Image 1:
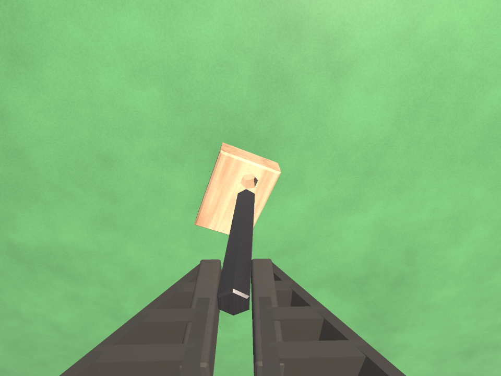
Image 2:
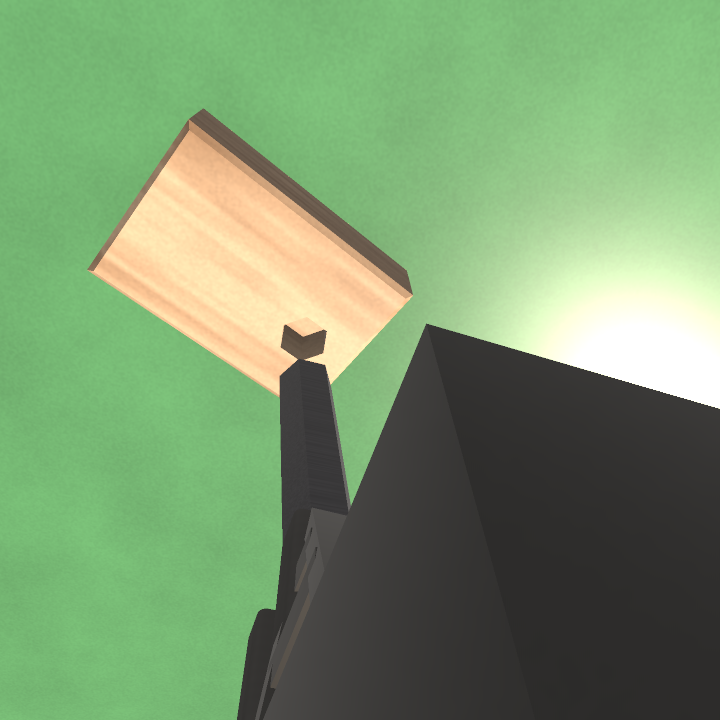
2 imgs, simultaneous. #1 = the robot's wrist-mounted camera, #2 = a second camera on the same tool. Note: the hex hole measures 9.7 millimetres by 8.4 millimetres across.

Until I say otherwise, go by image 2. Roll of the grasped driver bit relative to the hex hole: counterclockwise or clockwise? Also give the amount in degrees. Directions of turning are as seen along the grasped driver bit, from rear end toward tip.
Counterclockwise, 22 degrees

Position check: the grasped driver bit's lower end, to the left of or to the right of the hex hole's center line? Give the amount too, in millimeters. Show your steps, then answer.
Tip at [305, 380], hex hole at [303, 339]
Gap along the axis ≈ 18.1 mm
Pushed straight in, it lands at [309, 333]
Its miss has a component of 5.6 px right
Scale that way ≈ 5.2 px/mm
Offset = 5.6 / 5.2 = 1.1 mm
So: Right, 1.1 mm

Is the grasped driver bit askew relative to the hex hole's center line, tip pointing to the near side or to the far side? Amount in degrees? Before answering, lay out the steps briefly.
If it were straight, the grasped driver bit would be seen about 30° from end-on
It's seen about 28° from end-on
Its rear end leans 30 - 28 = 2° to the near side, so its tip points to the far side
So: Far side, 2 degrees

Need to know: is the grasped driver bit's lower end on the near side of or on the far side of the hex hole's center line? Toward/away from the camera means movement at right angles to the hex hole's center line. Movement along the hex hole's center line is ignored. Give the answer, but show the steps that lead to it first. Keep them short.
Image 2: tip at [305, 380], hex hole at [303, 339]
Image 1: tip at [246, 197], hex hole at [249, 181]
Let g be the gap along the axis, d the offset away from image 2's camera, and s the offset to the right in image 2
s ≈ 1.1 mm
In image 2 it looks 6.8 mm out along the axis: 0.45 g + 0.89 d - 0.01 s = 6.8
In image 1 it looks 7.4 mm out along the axis: 0.45 g - 0.14 d - 0.88 s = 7.4
Solving: g = 18.1 mm, d = -1.5 mm
So: Near side
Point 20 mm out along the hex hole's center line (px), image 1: [249, 200]
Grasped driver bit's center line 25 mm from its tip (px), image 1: [242, 226]
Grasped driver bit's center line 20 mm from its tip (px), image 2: [311, 447]
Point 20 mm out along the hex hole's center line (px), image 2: [297, 393]
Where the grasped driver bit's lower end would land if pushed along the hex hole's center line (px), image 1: [246, 180]
